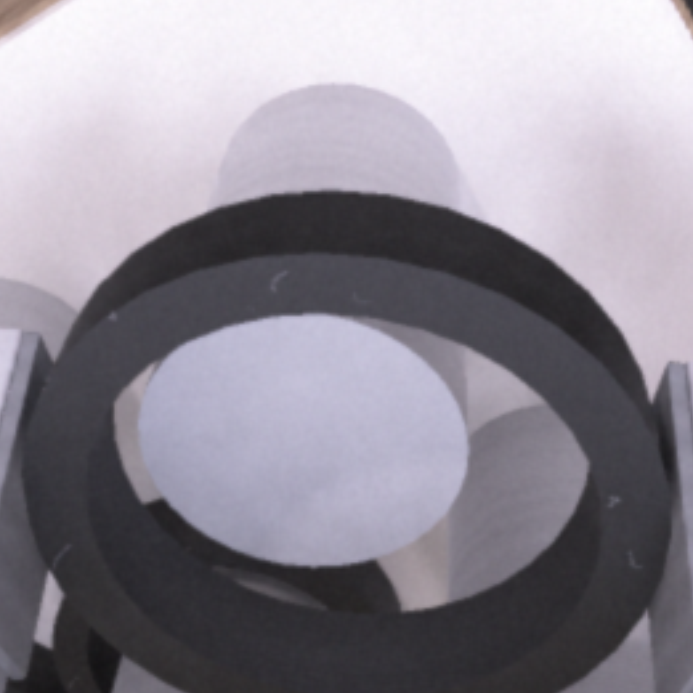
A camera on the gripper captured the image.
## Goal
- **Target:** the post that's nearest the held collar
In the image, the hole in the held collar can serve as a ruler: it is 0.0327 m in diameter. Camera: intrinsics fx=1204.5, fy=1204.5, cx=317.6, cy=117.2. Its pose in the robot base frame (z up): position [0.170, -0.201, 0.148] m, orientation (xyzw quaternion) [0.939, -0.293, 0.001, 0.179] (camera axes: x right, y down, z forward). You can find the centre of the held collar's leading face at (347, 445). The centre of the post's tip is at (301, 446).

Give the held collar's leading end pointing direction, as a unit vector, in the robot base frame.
[0.25, -0.01, -0.97]
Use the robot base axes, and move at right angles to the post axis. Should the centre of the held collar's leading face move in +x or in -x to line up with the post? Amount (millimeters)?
-x, 4 mm
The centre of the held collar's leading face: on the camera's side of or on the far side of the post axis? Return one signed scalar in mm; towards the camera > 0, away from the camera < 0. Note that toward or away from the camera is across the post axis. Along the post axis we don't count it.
3
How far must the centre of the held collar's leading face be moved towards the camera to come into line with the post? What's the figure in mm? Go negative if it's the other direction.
-3
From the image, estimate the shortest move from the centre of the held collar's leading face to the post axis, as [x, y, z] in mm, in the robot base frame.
[-4.1, -0.1, -1.0]
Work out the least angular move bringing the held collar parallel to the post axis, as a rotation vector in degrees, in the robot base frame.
[0, 1, 0]
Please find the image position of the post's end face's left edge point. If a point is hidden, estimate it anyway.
(138, 424)
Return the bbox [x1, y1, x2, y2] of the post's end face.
[138, 312, 466, 565]
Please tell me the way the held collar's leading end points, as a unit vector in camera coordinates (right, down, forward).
[0.10, -0.46, 0.88]
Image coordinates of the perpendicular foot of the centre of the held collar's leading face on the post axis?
(298, 469)
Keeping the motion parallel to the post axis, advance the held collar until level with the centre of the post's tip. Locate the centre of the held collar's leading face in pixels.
(350, 423)
